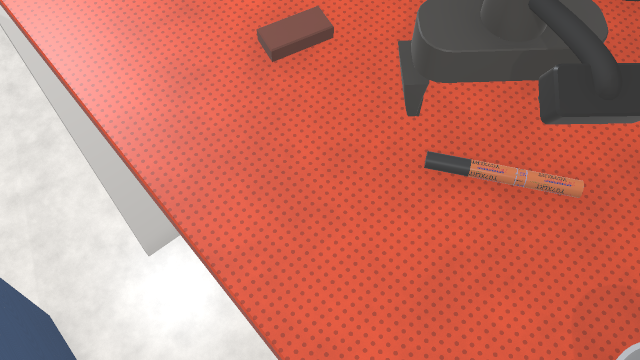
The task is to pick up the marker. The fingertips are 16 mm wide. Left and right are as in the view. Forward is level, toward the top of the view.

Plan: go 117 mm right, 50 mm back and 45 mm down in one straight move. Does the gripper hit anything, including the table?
No.
